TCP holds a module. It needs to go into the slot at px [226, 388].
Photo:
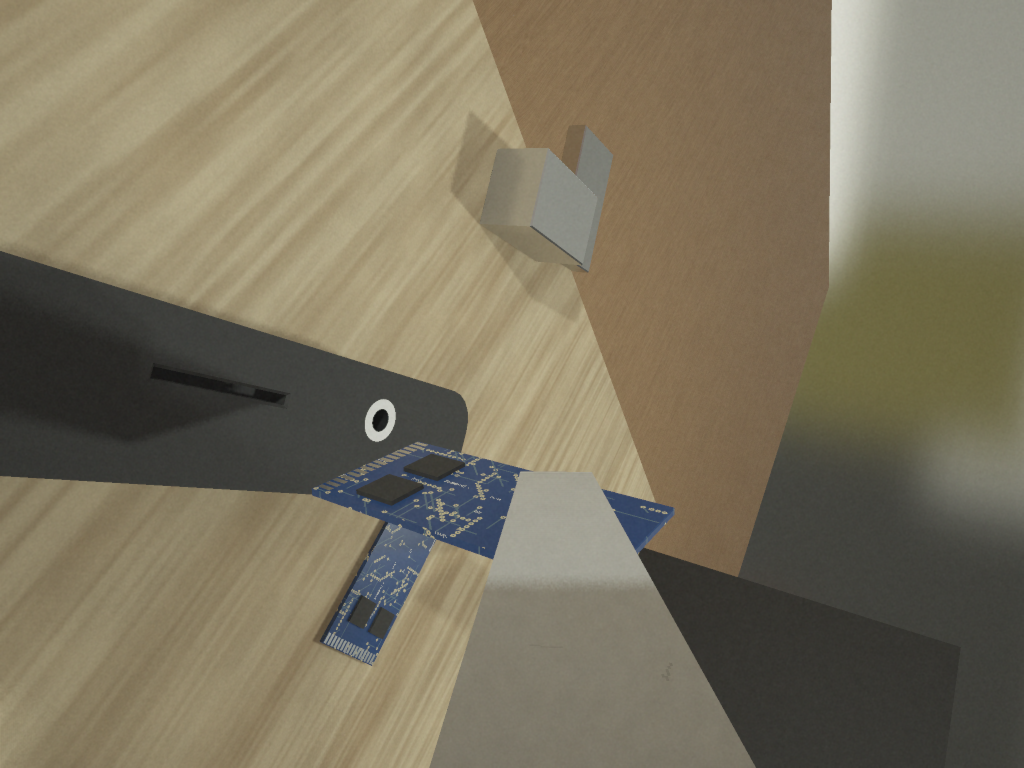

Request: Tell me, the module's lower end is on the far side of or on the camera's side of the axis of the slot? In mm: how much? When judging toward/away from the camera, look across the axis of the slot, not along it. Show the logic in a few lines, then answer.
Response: Tip at (368, 465), slot at (226, 388)
Gap along the axis ≈ 25.7 mm
Pushed straight in, it lands at (294, 442)
Its miss has a component of 81.8 px away from the camera
Scale that way ≈ 3.49 px/mm
Offset = 81.8 / 3.49 = 23.4 mm
Answer: Far side, 23.4 mm
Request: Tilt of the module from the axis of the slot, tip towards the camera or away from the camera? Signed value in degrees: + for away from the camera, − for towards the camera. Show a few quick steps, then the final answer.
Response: If it were straight, the module would be seen about 48° from end-on
It's seen about 48° from end-on
Its back end leans 48 - 48 = 0°
Answer: 0
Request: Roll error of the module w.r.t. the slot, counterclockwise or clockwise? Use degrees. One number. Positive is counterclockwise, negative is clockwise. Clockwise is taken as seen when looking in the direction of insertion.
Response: 24
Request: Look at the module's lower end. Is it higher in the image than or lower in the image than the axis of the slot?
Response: Lower
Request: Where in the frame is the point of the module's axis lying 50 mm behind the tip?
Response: (558, 522)
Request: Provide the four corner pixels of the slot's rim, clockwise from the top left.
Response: (155, 366), (288, 395), (285, 405), (151, 379)
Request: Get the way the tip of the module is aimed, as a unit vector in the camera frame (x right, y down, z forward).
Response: [-0.84, -0.15, 0.53]
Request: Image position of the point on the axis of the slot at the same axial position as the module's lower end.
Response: (304, 409)
